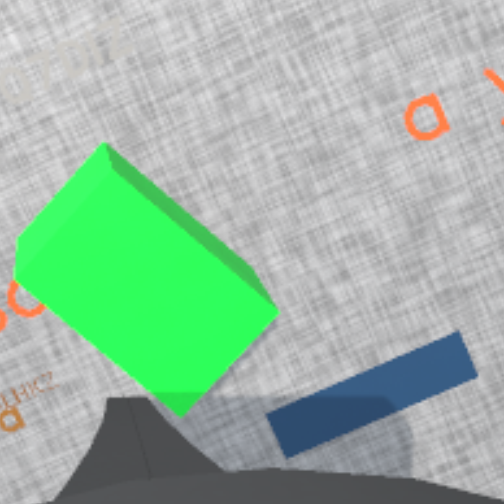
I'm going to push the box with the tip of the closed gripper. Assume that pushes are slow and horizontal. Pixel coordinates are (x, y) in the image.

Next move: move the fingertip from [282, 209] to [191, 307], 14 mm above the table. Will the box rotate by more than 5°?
Yes.
